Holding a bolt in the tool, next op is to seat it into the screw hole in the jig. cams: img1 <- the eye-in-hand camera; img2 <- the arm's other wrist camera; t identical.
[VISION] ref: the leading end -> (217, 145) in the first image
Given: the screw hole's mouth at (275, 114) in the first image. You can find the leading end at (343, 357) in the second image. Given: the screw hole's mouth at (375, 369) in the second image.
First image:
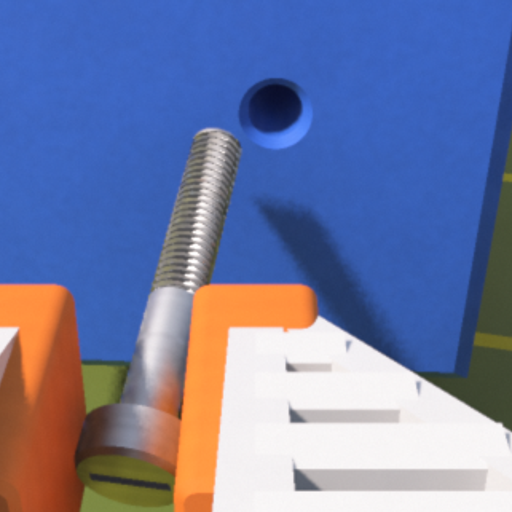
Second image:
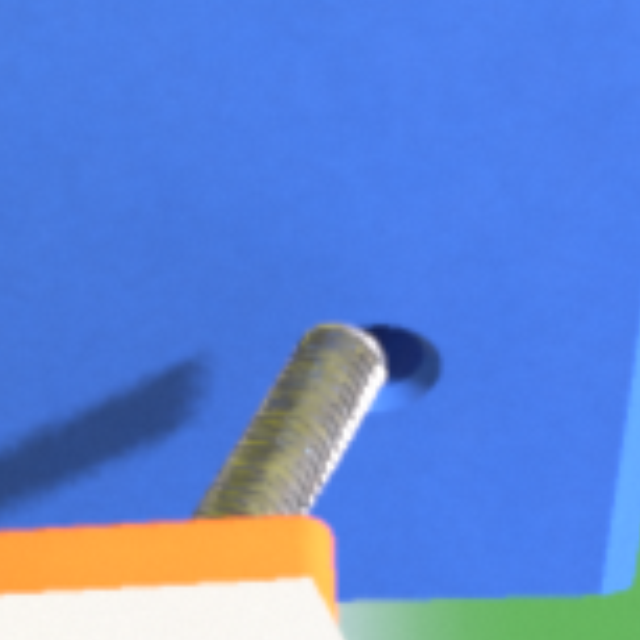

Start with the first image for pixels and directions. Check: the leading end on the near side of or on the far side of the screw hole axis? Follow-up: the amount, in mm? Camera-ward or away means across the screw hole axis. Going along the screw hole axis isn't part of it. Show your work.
The first image: leading end at (217, 145), screw hole at (275, 114)
The second image: leading end at (343, 357), screw hole at (375, 369)
Let g be the gap along the axis, d the offset away from the first image's camera, and s the offset to the right in the first image
s ≈ -4.4 mm
In the first image it looks 2.2 mm out along the axis: 0.36 g + 0.93 d + 0.07 s = 2.2
In the second image it looks -0.6 mm out along the axis: 0.76 g - 0.03 d + 0.65 s = -0.6
Solving: g = 3.0 mm, d = 1.5 mm
Final answer: 1.5 mm to the far side

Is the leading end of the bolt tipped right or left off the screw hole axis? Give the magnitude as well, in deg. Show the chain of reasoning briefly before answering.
Leading end at (217, 145)
20 mm back along its center line: (161, 359)
If it were straight, that would be at (207, 271)
The difference has a component of 48.0 px left
At about 15.53 px/mm, that's 48.0 / 15.53 = 3.1 mm
Its tail end leans asin(3.1 / 20) = 9° that way, so its leading end points right
Final answer: 9° right

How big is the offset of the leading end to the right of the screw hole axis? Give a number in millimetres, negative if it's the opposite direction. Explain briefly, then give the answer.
Leading end at (217, 145), screw hole at (275, 114)
Gap along the axis ≈ 3.1 mm
Pushed straight in, it lands at (218, 130)
Its miss has a component of 56.3 px left
Scale that way ≈ 12.69 px/mm
Offset = 56.3 / 12.69 = 4.4 mm
Final answer: -4.4

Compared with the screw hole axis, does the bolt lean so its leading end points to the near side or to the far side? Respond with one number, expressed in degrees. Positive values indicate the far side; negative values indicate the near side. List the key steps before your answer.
Leading end at (217, 145)
20 mm back along its center line: (161, 359)
If it were straight, that would be at (207, 271)
The difference has a component of 104.5 px to the far side
At about 13.29 px/mm, that's 104.5 / 13.29 = 7.9 mm
Its tail end leans asin(7.9 / 20) = 23° that way, so its leading end points to the near side
Final answer: -23
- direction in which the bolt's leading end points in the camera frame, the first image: [0.17, -0.83, 0.54]
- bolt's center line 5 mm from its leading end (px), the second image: (299, 431)
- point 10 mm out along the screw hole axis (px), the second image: (384, 551)
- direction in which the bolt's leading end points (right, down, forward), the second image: [0.40, -0.71, 0.58]
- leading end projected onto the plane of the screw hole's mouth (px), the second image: (341, 302)

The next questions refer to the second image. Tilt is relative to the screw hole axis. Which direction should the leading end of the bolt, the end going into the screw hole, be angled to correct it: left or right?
left

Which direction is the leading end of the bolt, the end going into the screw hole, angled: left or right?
right
